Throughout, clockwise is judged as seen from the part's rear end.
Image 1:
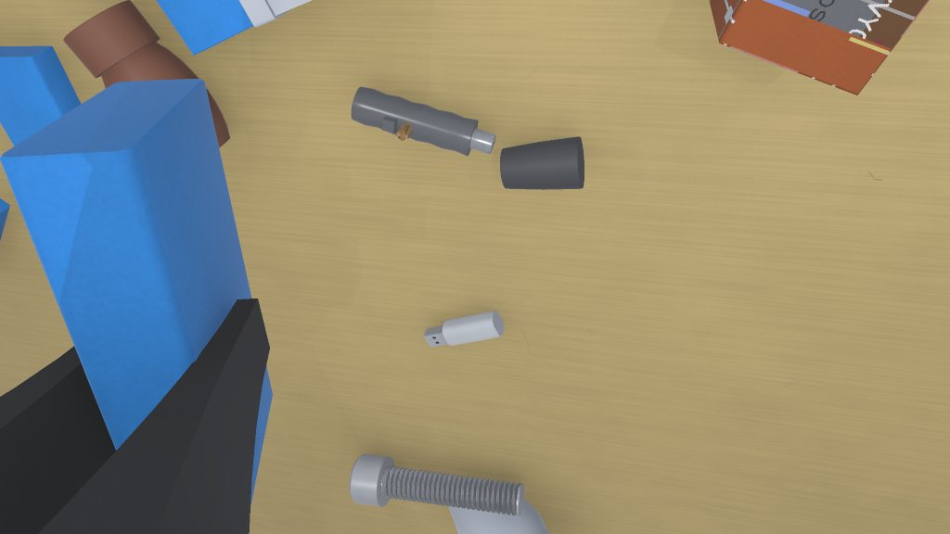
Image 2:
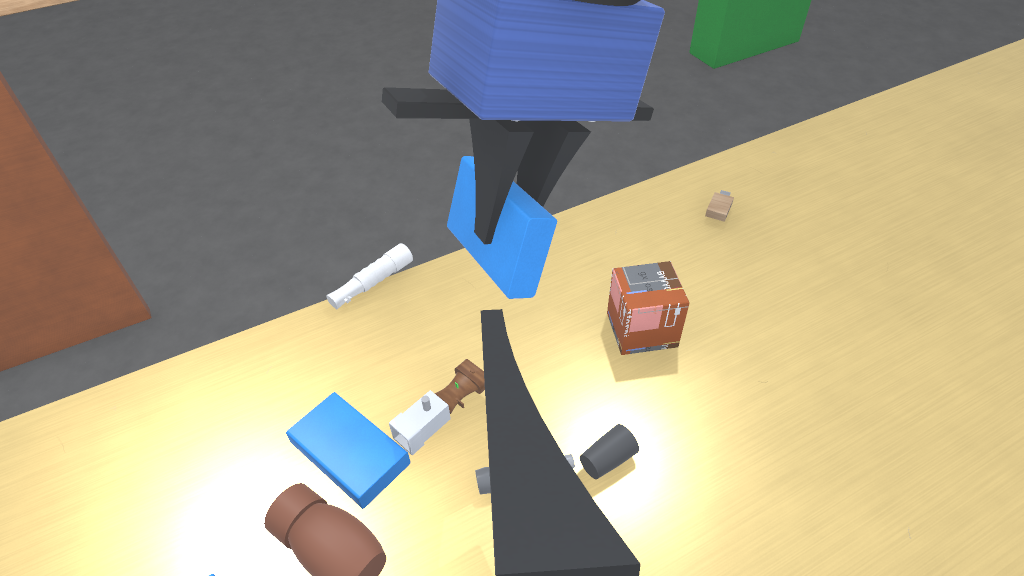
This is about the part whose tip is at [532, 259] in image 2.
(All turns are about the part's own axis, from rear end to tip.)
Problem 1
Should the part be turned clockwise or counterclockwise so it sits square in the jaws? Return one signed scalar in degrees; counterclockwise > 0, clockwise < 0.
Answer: -5
